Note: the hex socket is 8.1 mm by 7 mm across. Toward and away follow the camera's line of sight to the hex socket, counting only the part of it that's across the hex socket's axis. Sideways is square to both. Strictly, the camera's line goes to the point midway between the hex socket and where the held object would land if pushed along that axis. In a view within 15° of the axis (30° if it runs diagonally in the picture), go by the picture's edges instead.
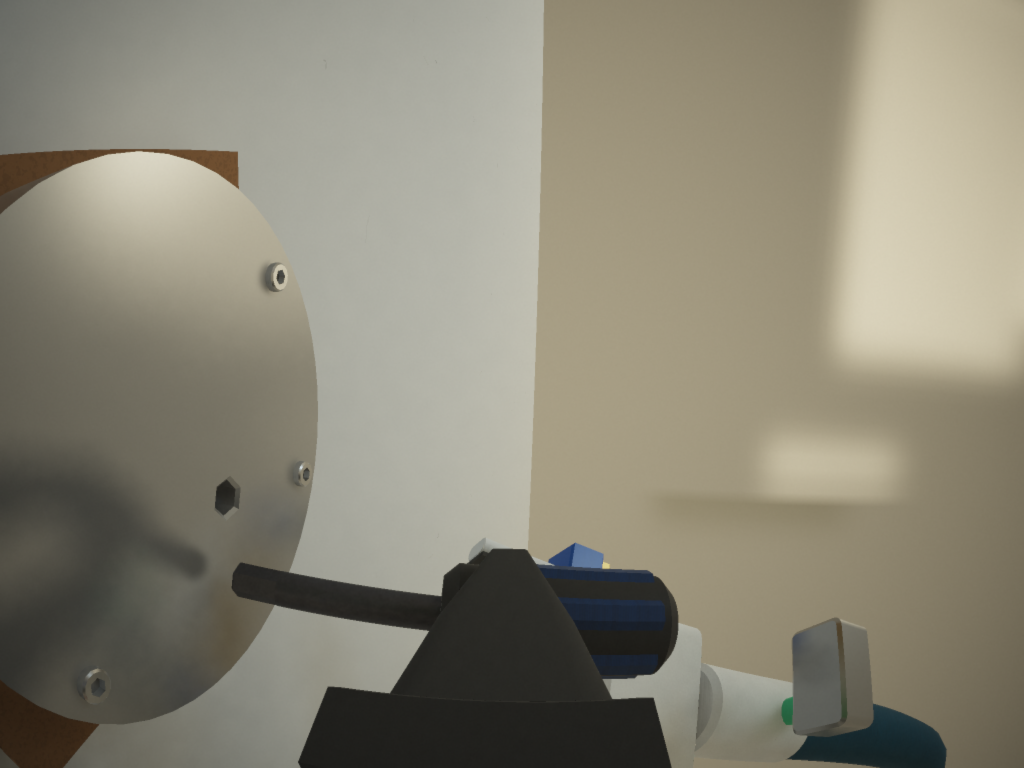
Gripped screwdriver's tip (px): [237, 579]
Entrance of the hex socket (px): [227, 498]
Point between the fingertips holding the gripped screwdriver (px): [508, 609]
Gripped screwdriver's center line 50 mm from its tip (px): [470, 617]
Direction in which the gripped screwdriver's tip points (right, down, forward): [-0.99, -0.13, -0.10]
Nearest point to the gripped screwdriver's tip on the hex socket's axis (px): [249, 503]
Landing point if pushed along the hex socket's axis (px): [215, 572]

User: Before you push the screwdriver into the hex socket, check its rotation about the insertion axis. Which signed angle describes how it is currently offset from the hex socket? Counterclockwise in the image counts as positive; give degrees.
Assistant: -5.0°

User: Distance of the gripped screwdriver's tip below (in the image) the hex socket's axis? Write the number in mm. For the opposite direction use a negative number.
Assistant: 16.6

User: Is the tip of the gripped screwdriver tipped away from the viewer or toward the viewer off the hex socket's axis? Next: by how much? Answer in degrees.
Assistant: Toward, 15.1°

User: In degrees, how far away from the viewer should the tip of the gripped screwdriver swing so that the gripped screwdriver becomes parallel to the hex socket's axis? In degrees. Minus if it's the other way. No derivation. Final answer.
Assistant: 15.1
